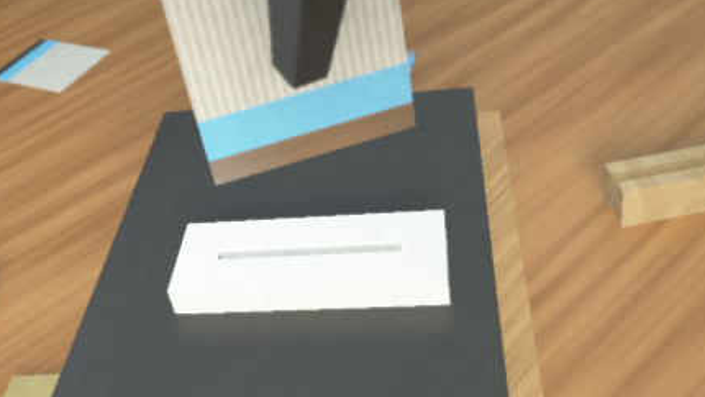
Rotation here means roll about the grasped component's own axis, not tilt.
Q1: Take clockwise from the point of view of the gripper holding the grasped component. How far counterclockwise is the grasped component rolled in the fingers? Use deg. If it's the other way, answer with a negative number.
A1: -14
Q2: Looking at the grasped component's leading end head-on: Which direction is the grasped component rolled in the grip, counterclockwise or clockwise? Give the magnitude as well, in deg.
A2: counterclockwise, 14°
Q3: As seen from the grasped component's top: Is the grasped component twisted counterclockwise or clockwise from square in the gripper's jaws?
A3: clockwise
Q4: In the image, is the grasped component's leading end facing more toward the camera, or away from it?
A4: away
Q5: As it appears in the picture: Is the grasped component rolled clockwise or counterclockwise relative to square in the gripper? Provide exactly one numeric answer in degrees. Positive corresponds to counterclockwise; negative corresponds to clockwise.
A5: -14
